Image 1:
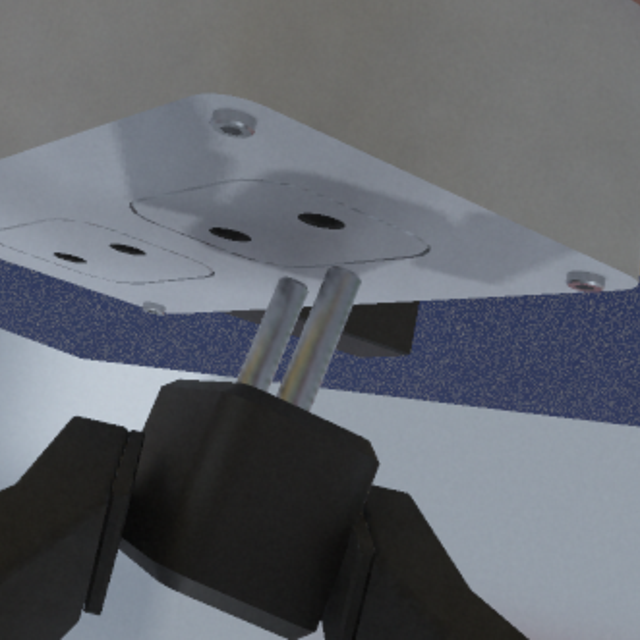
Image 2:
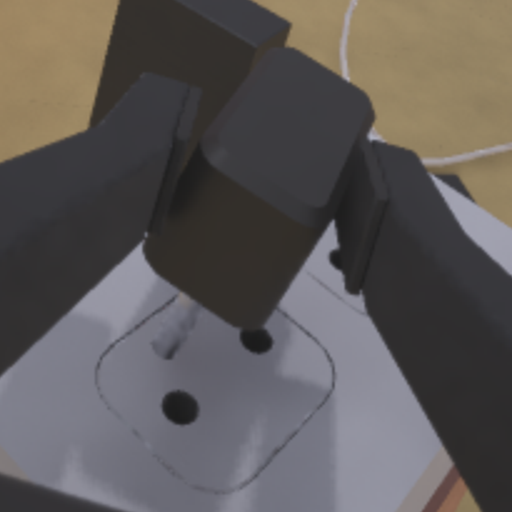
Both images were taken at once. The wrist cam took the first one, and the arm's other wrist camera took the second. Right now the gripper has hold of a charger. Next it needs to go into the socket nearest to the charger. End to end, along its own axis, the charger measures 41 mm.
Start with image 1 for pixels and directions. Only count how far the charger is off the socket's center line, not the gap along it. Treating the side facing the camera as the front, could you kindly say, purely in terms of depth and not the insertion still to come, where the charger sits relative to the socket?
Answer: Behind it
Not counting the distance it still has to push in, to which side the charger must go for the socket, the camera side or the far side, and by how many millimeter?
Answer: To the camera side, 7 mm.
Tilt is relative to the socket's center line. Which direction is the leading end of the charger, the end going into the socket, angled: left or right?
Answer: right
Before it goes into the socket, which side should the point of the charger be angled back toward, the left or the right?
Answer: It should be angled back toward the left.
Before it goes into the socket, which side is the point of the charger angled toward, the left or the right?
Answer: It's angled toward the right.
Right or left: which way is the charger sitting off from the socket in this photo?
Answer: right
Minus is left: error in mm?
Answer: 7 mm
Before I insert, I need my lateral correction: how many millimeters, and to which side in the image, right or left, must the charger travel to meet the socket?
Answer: 7 mm, left
